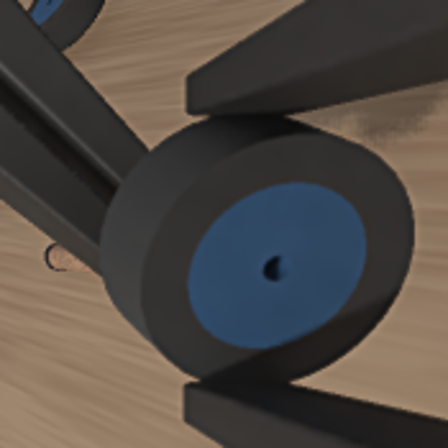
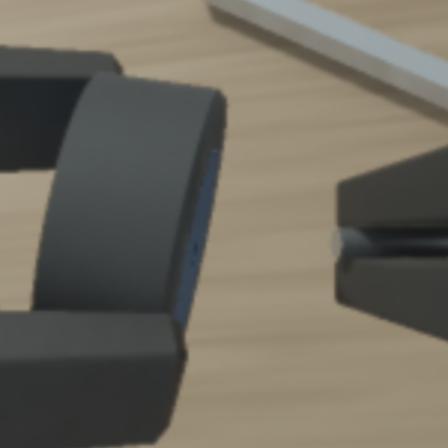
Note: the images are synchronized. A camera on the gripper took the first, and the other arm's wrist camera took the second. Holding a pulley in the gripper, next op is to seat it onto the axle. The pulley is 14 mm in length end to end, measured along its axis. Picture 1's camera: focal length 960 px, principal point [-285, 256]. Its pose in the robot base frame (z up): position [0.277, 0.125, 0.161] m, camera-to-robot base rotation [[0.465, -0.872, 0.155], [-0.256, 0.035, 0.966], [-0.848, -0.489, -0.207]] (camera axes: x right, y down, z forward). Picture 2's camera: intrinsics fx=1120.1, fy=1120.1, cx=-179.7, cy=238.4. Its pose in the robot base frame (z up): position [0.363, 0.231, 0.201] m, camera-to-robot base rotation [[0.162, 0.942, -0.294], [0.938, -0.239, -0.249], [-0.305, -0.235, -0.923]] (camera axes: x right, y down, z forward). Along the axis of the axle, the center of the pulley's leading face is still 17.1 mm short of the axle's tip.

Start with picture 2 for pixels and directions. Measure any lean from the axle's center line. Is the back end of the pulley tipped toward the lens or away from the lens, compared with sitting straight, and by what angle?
Away from the lens, 18°
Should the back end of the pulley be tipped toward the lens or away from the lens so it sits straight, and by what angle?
Toward the lens, 18°
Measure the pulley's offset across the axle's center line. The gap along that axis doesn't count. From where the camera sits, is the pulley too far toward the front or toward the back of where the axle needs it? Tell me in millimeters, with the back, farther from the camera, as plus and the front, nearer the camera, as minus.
-5.5 mm
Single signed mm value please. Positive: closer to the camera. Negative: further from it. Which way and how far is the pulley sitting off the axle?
5.5
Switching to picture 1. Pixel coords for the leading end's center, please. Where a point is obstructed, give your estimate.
[220, 232]
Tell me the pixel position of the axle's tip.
[190, 260]
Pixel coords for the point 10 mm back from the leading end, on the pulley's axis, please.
[261, 258]
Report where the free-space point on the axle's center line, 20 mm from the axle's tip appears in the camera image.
[256, 261]
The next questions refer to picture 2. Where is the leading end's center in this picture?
[194, 250]
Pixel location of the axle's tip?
[335, 243]
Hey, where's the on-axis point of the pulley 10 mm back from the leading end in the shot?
[104, 232]
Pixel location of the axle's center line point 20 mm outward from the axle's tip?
[157, 245]
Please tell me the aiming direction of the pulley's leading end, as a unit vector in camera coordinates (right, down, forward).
[0.91, 0.20, -0.38]
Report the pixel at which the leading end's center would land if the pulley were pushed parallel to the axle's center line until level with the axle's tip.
[354, 248]
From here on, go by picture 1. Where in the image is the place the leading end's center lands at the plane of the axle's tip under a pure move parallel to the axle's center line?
[167, 234]
